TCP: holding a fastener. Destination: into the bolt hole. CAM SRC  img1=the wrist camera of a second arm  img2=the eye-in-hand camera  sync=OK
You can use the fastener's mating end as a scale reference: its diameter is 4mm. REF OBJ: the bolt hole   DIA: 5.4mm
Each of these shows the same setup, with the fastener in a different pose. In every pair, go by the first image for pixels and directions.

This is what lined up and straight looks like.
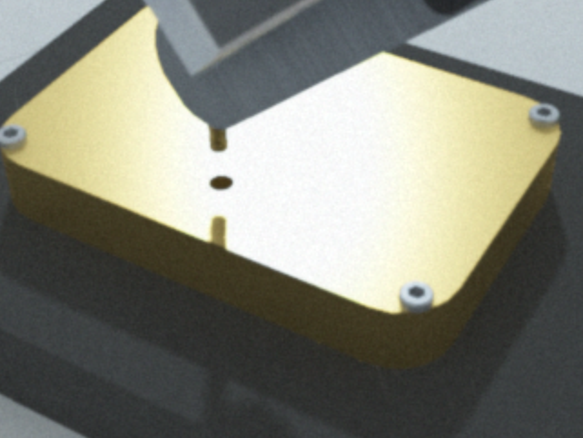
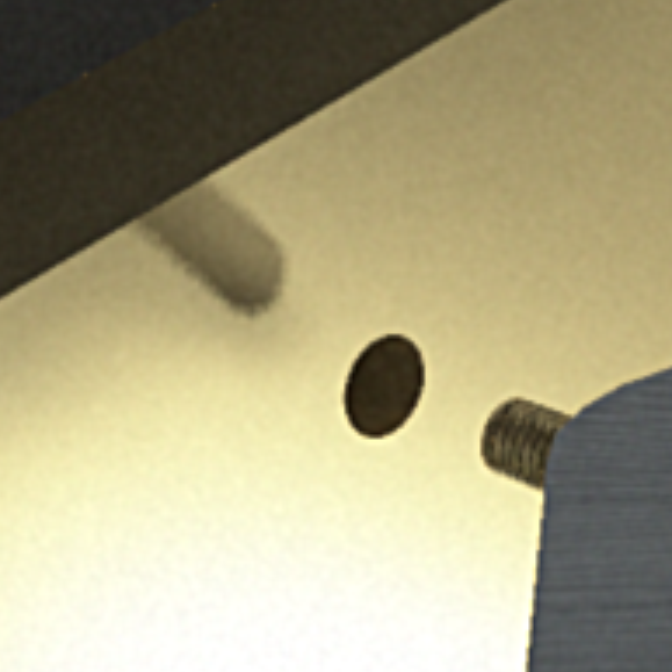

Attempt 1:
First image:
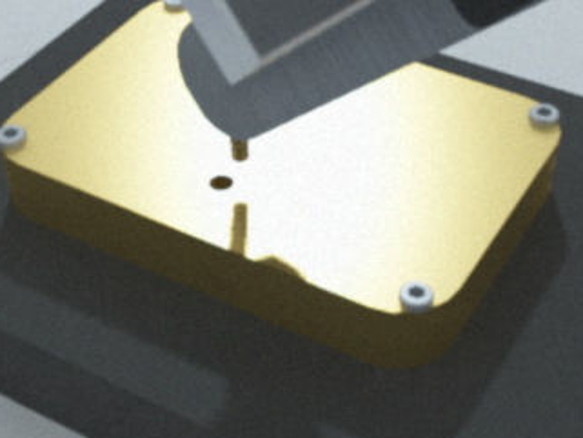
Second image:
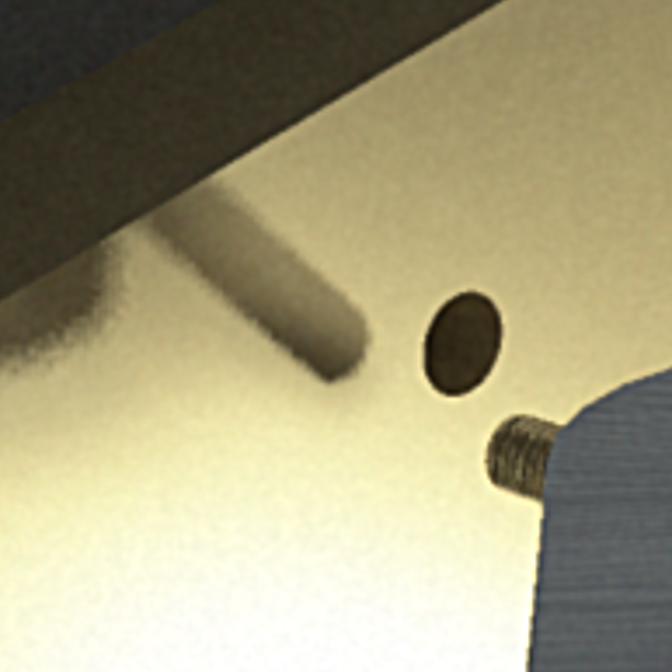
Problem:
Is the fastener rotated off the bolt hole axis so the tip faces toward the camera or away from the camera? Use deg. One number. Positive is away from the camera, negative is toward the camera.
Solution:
+2
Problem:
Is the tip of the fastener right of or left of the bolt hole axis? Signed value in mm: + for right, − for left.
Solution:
+4
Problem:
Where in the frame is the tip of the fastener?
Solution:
[240, 157]
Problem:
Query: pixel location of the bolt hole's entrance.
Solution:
[221, 182]
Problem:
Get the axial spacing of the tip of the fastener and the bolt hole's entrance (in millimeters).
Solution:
6 mm

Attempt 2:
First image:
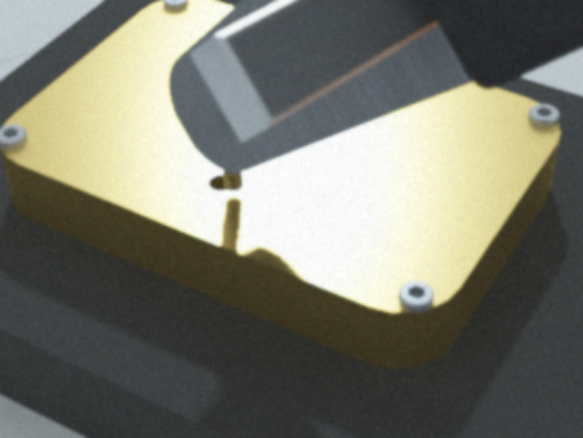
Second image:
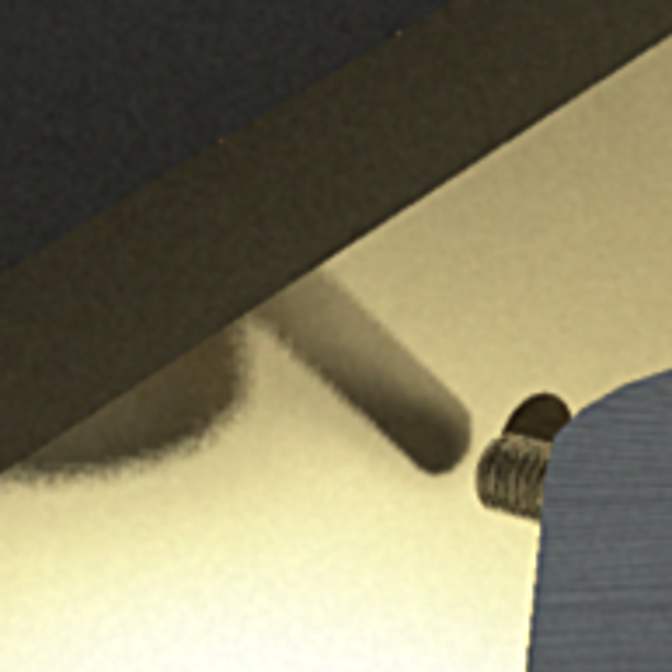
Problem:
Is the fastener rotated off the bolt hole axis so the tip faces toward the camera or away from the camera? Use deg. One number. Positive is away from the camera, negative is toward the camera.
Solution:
+1
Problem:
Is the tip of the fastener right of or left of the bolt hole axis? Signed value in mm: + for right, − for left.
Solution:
+3
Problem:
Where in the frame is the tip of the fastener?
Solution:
[234, 185]
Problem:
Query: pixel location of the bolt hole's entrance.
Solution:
[221, 182]
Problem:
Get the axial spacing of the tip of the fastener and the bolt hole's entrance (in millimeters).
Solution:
2 mm

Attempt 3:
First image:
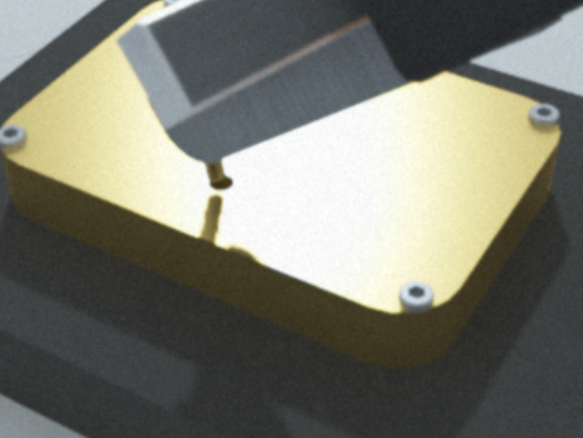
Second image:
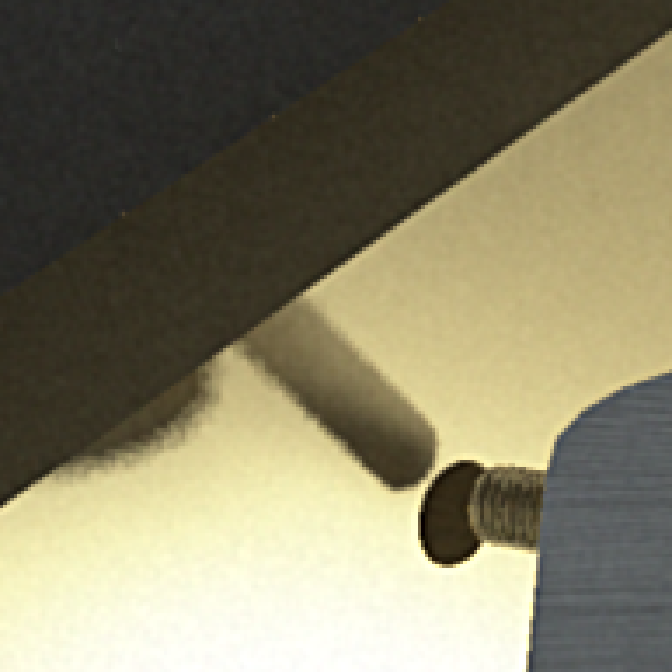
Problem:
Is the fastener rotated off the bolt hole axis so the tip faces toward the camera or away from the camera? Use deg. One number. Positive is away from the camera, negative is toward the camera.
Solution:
+1
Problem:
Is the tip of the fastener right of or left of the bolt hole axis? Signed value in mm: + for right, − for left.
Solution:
-1
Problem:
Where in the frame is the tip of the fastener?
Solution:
[216, 175]
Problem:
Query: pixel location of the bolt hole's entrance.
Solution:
[221, 182]
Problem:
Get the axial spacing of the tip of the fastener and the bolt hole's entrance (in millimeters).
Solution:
3 mm

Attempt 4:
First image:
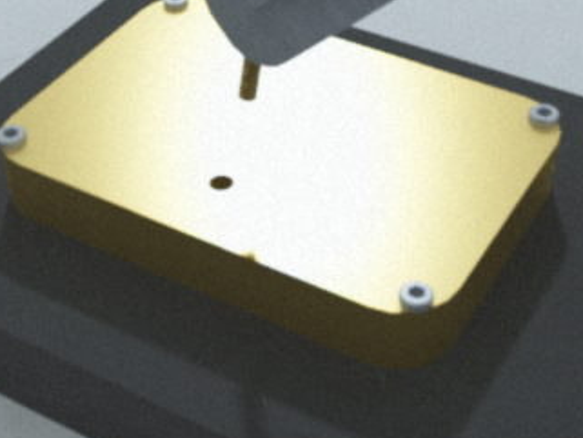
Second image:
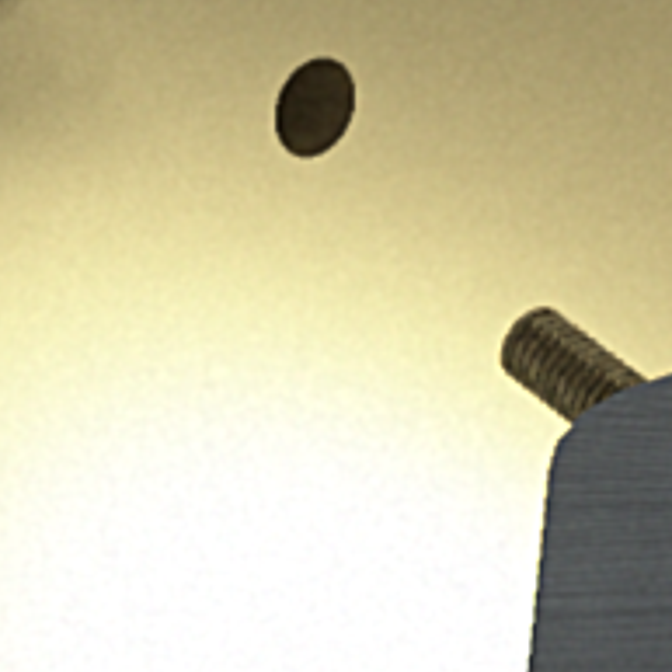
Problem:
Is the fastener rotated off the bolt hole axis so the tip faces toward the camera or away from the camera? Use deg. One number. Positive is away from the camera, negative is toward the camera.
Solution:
-4
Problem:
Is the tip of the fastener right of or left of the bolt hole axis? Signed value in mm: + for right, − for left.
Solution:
+6
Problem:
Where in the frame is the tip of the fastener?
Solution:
[247, 97]
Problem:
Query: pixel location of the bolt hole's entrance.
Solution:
[221, 182]
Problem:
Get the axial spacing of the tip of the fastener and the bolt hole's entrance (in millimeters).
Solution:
19 mm

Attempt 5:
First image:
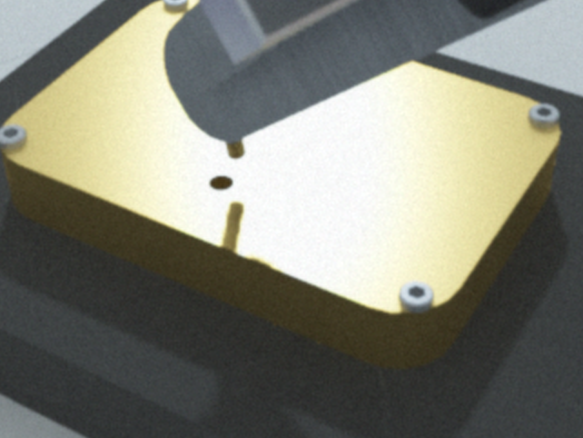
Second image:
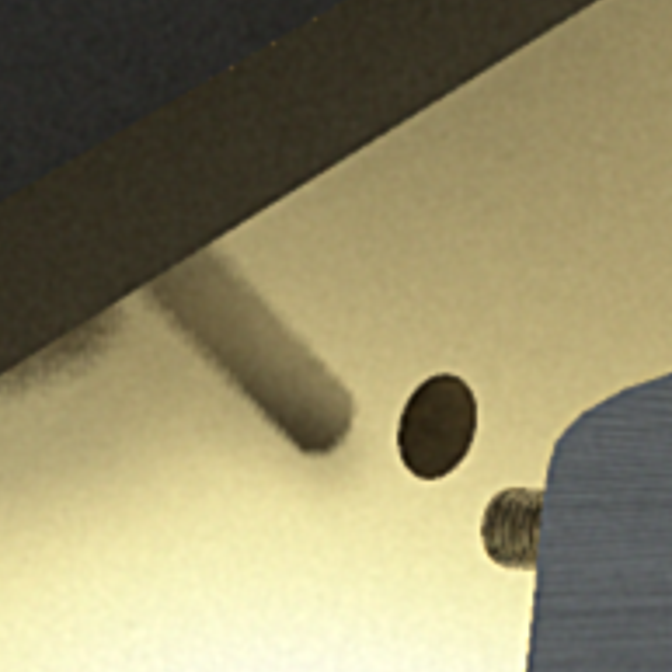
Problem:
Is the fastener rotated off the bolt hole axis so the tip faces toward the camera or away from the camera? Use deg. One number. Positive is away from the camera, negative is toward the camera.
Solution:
+5
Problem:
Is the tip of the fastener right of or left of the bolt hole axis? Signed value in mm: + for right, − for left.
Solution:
+3
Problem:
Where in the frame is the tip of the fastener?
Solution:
[236, 154]
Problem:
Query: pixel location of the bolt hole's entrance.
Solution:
[221, 182]
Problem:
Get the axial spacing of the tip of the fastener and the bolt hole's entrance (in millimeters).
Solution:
6 mm
